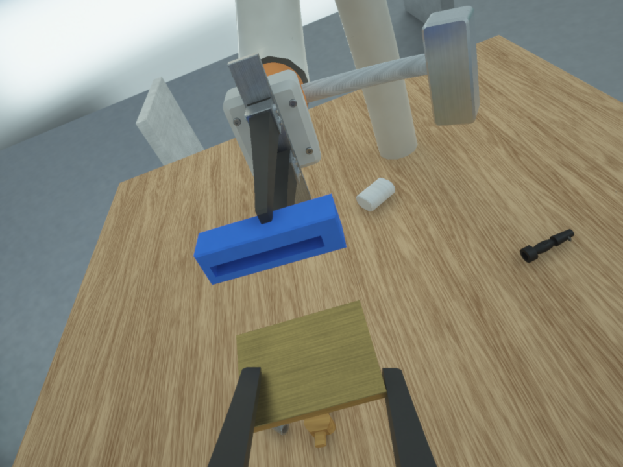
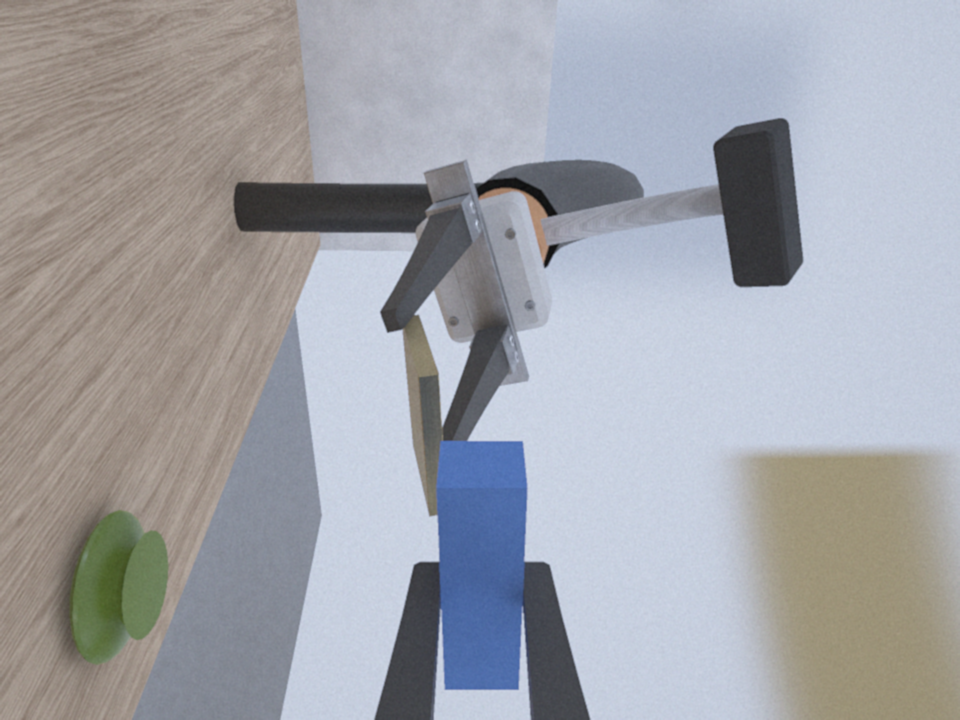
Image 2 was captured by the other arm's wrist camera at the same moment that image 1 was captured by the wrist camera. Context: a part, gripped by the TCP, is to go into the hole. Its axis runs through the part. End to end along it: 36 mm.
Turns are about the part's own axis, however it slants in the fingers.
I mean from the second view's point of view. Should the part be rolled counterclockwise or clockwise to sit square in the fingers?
Counterclockwise
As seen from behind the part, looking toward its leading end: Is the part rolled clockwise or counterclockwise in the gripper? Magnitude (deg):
13 degrees counterclockwise
